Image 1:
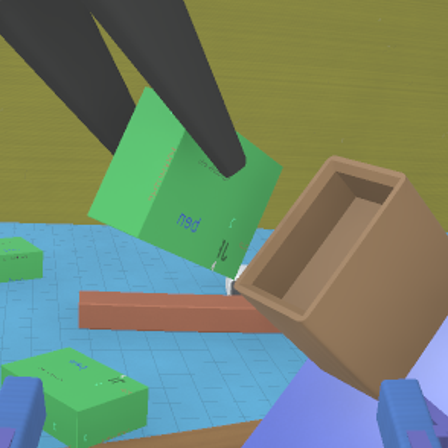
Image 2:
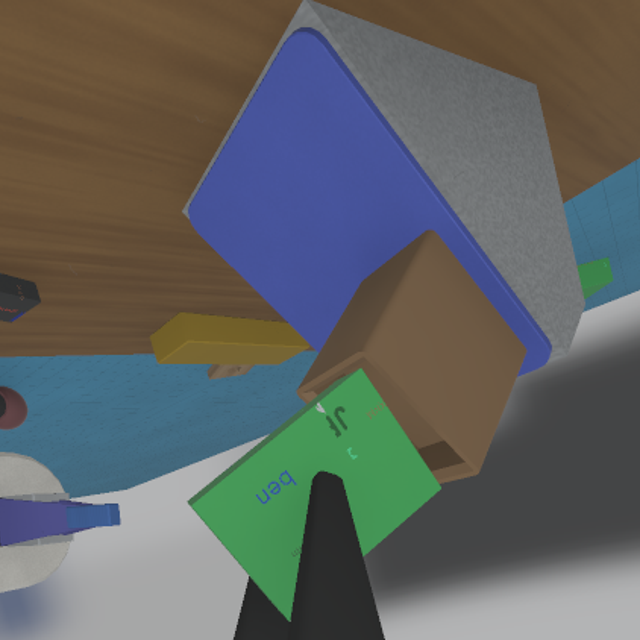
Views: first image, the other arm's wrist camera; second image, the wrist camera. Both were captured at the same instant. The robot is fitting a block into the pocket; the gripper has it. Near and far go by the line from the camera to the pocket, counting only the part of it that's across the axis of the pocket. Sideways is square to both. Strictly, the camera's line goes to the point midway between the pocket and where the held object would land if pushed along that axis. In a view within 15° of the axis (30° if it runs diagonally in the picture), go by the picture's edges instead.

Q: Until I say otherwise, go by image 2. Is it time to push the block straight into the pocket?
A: Not yet. Tilt the block's rear end 23° to the right and 12° toward the viewer, pivoting on its leading end. Twist it 5° clockwise, as seen from its rear end. Shift the block 17.8 mm away from the viewer. Then slide it straight in.
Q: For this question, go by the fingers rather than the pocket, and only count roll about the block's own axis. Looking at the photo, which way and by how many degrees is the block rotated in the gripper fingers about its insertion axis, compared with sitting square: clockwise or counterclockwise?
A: clockwise, 19°
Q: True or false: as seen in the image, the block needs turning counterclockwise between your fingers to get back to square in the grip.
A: True
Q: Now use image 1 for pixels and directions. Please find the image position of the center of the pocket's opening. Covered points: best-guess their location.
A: (318, 232)
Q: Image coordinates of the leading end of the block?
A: (235, 214)
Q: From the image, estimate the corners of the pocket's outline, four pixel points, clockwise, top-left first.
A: (331, 166), (391, 182), (302, 307), (247, 280)
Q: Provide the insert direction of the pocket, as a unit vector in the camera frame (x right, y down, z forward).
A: [0.59, 0.60, 0.54]
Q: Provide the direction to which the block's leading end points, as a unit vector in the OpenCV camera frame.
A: [0.48, 0.29, 0.83]
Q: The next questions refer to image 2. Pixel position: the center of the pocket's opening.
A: (386, 431)
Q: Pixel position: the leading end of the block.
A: (388, 432)
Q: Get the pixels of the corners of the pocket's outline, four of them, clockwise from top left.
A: (310, 396), (364, 365), (463, 467), (403, 483)
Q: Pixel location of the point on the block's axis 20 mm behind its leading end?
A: (321, 488)
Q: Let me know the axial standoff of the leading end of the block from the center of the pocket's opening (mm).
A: 12.8
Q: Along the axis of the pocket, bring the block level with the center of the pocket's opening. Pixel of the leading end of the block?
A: (408, 391)
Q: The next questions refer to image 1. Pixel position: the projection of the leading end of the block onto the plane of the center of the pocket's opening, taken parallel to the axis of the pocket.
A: (262, 242)
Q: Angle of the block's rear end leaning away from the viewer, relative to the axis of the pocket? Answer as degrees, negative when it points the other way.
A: -24
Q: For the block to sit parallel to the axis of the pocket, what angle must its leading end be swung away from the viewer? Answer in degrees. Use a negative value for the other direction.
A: -24
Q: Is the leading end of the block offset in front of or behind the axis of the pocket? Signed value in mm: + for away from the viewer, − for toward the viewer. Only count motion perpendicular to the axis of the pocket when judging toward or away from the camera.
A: 12.7
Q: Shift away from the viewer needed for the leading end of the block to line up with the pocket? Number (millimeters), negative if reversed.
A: -12.7
